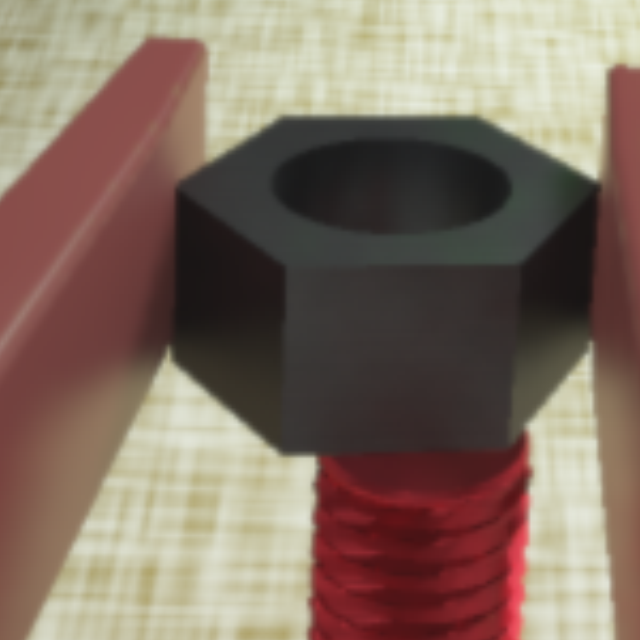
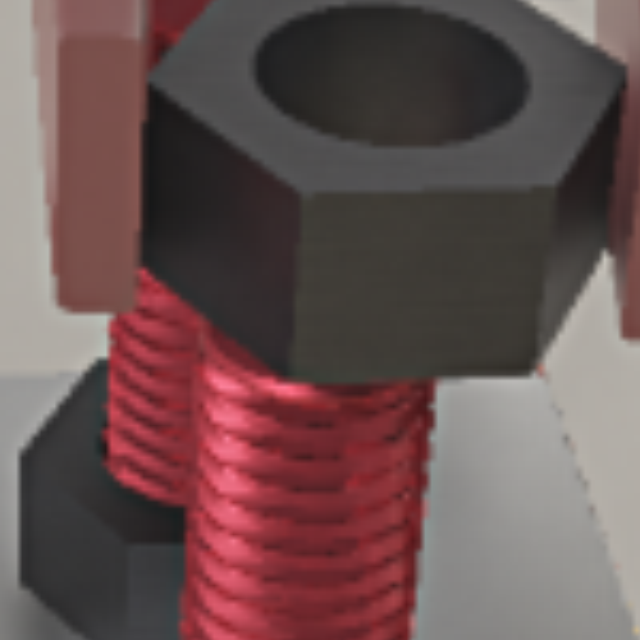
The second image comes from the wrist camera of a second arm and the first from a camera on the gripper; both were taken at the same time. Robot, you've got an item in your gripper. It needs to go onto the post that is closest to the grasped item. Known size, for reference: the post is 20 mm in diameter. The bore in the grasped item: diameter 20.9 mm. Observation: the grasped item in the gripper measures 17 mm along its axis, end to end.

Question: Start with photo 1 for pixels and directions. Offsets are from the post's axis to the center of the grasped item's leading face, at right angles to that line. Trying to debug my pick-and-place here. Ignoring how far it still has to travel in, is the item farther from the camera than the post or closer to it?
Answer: Farther
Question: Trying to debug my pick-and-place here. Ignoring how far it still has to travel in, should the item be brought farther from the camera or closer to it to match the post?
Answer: Closer
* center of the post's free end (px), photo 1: [425, 435]
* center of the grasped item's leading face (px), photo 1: [384, 359]
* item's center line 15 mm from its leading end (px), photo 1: [391, 204]
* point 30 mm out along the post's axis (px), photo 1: [441, 126]
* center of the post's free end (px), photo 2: [319, 324]
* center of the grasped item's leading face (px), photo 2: [376, 263]
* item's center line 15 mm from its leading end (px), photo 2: [389, 96]
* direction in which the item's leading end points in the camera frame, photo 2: [-0.09, 0.76, 0.64]
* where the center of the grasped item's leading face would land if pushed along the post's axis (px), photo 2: [370, 334]
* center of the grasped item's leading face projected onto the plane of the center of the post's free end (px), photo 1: [381, 426]
